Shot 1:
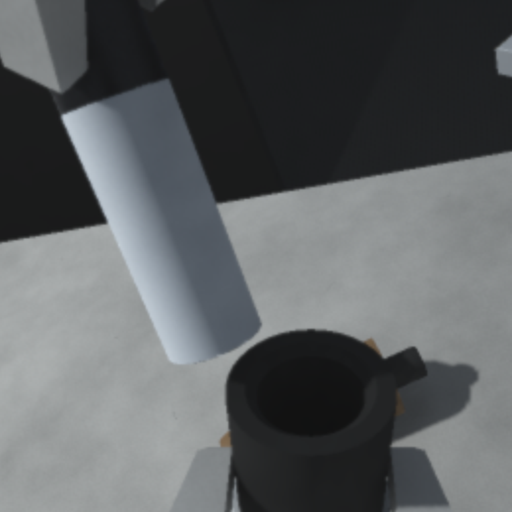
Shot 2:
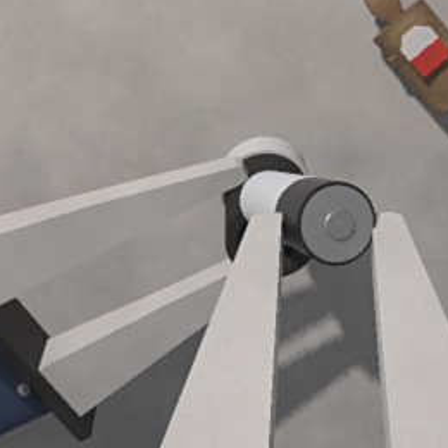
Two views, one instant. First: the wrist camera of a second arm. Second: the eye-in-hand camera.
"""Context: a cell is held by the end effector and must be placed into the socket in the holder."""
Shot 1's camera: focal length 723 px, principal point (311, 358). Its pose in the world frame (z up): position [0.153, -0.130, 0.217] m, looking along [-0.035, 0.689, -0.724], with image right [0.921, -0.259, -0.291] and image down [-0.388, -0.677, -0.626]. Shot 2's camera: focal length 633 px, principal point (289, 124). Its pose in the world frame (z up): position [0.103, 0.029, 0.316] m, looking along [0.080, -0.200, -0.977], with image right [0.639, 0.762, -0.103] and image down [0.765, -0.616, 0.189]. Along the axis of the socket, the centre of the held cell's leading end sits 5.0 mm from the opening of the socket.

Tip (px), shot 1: (215, 341)
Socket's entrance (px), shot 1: (311, 387)
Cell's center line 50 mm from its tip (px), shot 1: (102, 65)
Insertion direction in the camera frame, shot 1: [0.00, 0.71, 0.70]
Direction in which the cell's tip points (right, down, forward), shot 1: [0.31, 0.87, 0.37]
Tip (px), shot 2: (268, 200)
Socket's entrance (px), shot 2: (271, 240)
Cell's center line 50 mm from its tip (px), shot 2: (316, 216)
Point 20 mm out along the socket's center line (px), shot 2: (276, 278)
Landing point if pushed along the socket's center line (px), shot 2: (267, 192)
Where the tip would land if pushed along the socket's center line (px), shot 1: (218, 360)

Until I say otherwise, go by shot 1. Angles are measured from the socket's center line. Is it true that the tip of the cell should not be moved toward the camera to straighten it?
Yes

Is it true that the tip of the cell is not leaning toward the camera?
No

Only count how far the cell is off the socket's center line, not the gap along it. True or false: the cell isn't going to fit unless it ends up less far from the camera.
True

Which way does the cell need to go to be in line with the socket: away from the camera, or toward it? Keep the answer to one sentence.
It needs to go toward the camera.

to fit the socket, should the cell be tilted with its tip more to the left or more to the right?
left

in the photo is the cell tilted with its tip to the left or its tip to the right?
right
